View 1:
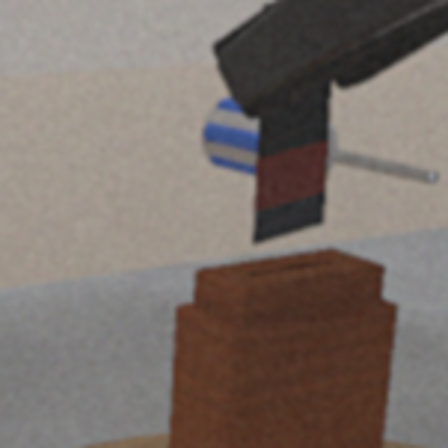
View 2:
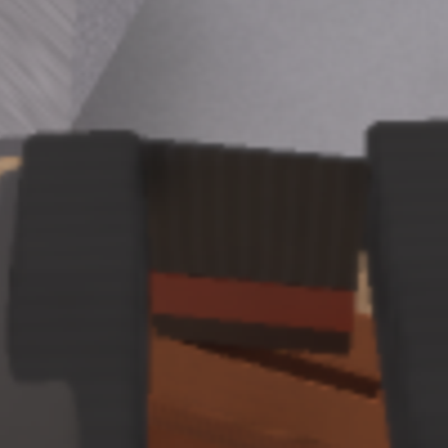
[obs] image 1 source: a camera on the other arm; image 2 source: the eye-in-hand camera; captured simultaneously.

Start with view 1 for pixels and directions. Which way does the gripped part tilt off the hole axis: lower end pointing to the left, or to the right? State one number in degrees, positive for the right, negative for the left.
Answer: 1
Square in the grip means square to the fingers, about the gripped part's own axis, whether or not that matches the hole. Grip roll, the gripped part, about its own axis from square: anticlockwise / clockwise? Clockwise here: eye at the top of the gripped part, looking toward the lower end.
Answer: Clockwise
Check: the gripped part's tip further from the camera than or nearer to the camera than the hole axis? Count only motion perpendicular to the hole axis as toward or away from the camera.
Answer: Nearer
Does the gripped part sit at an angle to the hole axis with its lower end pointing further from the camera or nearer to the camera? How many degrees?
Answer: 3° further
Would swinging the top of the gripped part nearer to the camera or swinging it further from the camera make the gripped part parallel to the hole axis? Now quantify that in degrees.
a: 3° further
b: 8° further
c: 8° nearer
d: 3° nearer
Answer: a
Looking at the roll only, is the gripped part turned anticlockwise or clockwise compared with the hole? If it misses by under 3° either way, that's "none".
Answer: Anticlockwise
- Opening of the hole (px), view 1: (291, 266)
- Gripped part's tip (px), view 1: (289, 233)
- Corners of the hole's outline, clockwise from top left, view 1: (243, 272), (329, 258), (337, 261), (250, 275)
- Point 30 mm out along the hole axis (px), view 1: (311, 6)
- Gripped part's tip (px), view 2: (252, 343)
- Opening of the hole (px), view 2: (281, 360)
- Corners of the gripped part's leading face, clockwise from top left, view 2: (156, 331), (349, 349), (348, 356), (155, 338)
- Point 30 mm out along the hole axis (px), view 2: (320, 147)
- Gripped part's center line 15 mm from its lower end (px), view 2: (254, 243)
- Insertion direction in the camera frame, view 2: [-0.05, 0.39, 0.92]
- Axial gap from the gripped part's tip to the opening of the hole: 0.45 cm
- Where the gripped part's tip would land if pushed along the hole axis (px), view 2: (248, 370)
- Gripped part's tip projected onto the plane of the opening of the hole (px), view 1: (286, 271)
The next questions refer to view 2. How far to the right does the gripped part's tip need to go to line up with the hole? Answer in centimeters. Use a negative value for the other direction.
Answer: 0.20
